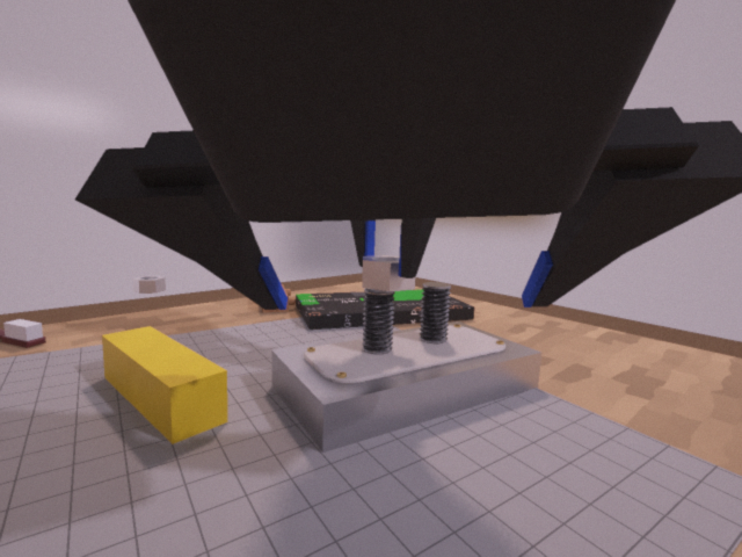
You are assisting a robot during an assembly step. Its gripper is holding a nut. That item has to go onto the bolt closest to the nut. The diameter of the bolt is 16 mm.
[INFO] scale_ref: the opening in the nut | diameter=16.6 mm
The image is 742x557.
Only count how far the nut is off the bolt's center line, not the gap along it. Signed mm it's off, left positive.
-4 mm
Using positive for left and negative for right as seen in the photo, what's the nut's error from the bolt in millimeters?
-4 mm
